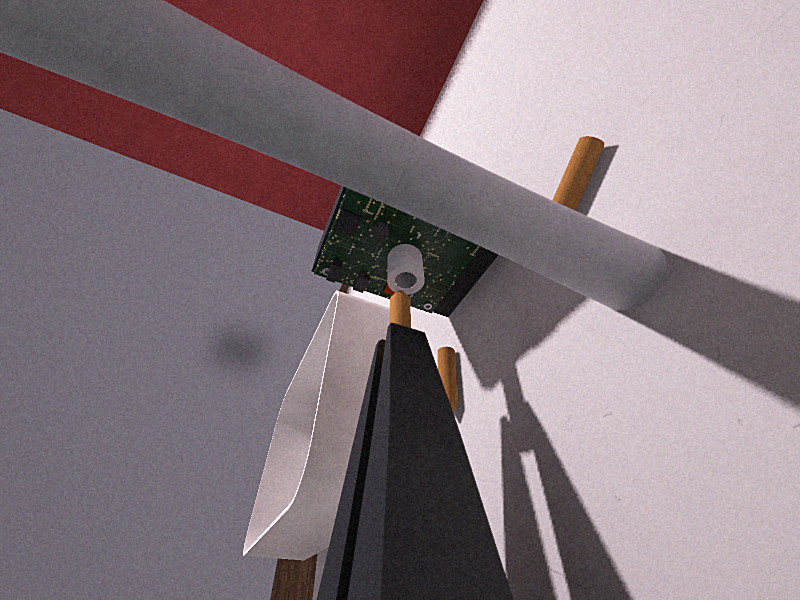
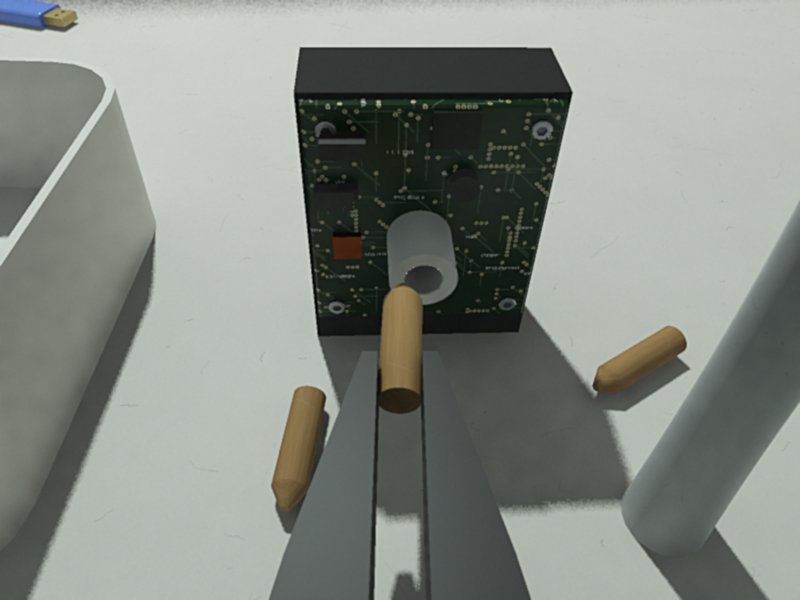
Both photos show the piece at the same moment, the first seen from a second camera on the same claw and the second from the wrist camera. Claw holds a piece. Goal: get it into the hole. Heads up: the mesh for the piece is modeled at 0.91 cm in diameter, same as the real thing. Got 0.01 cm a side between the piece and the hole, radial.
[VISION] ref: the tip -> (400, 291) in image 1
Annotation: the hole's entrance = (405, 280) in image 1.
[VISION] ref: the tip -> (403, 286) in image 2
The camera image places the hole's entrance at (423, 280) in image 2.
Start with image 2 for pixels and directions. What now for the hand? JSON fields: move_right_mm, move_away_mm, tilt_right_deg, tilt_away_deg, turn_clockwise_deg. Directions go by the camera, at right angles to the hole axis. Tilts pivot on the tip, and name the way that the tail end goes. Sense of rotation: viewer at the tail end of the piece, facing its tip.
{"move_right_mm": 4.9, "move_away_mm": 1.0, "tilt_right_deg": 4, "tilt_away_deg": 0, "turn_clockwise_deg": 0}
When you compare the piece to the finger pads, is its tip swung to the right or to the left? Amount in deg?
Right, 2°
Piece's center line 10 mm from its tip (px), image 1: (400, 308)
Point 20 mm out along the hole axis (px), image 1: (407, 312)
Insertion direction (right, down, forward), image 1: [-0.02, -0.68, 0.74]
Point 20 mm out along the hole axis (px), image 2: (430, 343)
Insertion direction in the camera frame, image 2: [-0.05, -0.71, 0.70]
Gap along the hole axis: 2.3 mm
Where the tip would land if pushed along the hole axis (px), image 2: (402, 279)
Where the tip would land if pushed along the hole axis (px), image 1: (400, 288)
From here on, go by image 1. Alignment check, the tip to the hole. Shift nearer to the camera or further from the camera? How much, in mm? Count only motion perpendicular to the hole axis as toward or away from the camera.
Nearer, 4.2 mm
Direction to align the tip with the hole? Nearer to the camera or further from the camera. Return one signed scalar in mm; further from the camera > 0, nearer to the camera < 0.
-4.2
